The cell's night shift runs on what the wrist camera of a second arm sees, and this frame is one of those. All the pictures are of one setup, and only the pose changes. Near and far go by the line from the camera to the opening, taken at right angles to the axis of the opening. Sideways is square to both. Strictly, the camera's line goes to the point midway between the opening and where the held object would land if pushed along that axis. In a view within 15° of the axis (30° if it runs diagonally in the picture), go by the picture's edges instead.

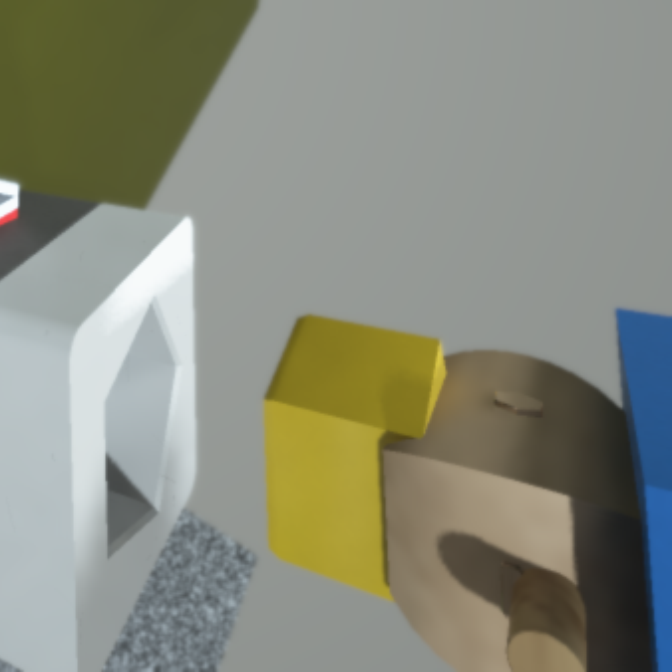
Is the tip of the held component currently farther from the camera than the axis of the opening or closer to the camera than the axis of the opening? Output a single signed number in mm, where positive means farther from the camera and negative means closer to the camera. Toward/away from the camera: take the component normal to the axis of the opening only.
1

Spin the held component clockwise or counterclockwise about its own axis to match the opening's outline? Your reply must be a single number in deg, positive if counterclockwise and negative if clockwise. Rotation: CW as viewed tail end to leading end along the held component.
7

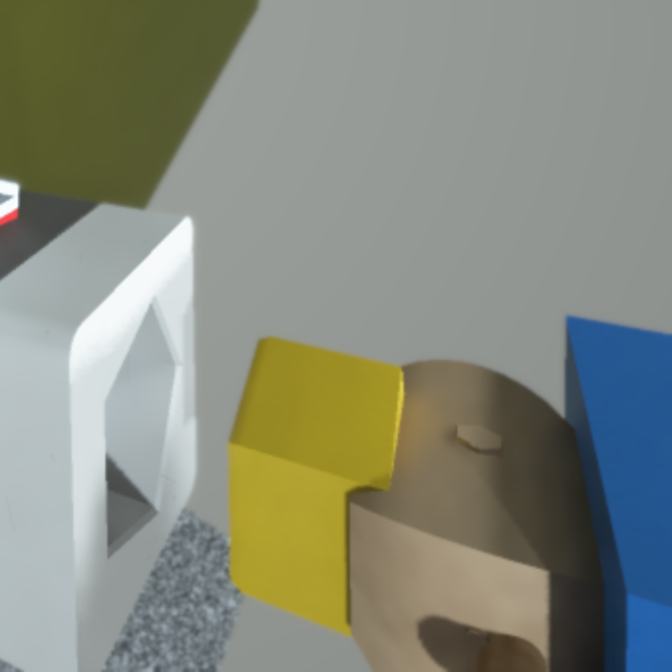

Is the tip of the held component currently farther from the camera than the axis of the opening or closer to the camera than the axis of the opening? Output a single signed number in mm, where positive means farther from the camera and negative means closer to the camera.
0

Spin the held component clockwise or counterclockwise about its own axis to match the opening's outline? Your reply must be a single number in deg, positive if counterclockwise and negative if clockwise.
0

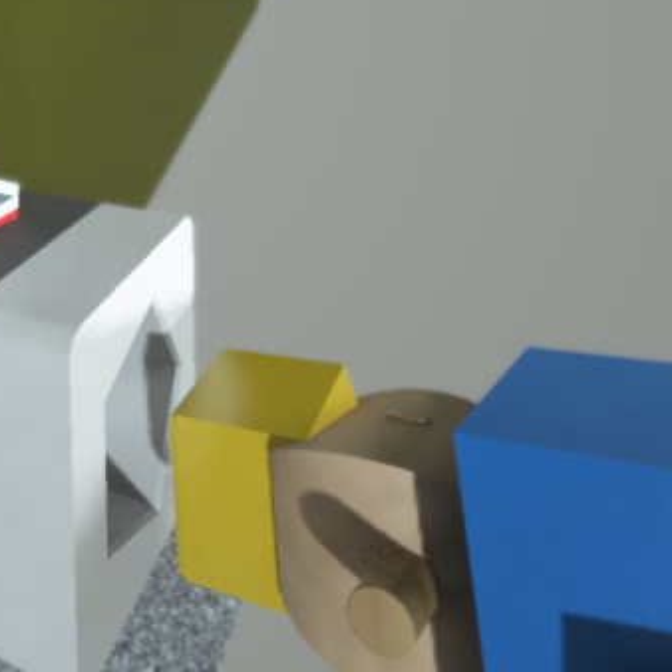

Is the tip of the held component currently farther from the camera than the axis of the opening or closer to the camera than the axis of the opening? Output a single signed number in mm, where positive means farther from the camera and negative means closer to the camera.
2

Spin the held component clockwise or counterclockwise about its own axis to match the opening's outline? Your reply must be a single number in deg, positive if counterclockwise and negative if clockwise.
15

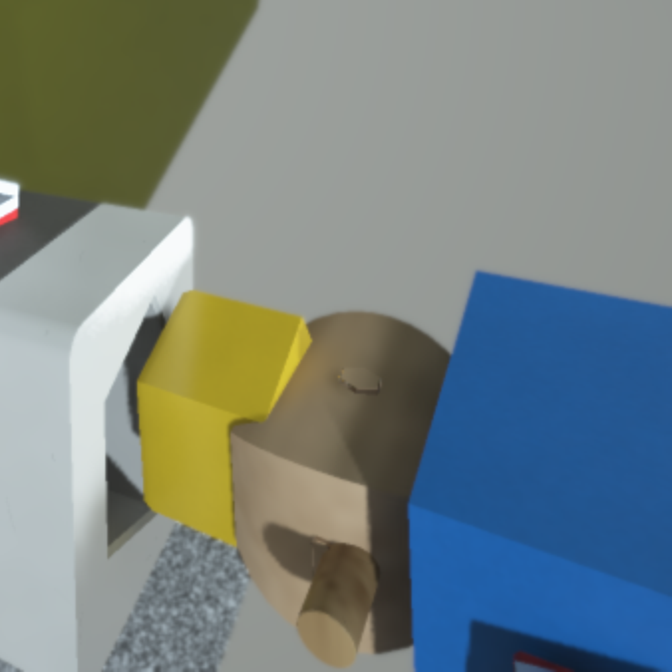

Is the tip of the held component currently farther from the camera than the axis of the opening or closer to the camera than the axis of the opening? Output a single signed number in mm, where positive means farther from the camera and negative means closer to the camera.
4

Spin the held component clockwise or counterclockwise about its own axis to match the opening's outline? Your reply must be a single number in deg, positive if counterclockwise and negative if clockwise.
-3

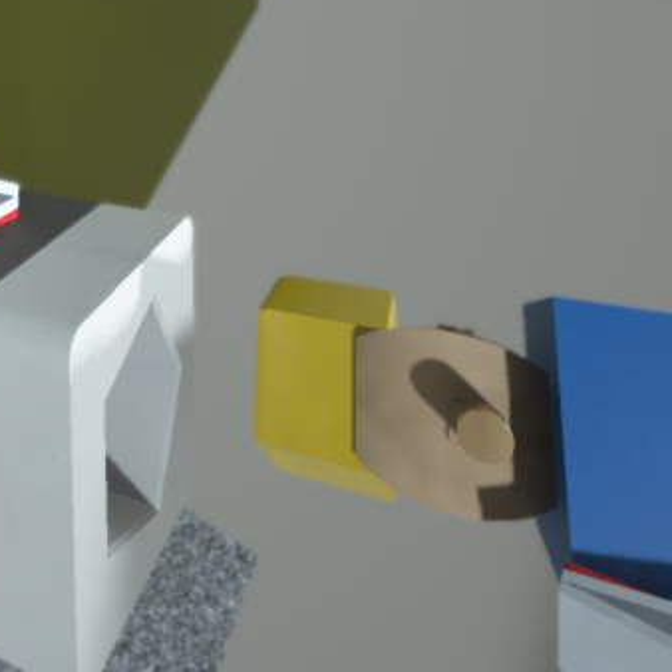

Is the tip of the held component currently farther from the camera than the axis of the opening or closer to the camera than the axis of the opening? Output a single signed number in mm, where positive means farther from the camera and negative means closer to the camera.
17

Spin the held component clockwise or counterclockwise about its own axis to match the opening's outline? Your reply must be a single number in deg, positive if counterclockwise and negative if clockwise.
23
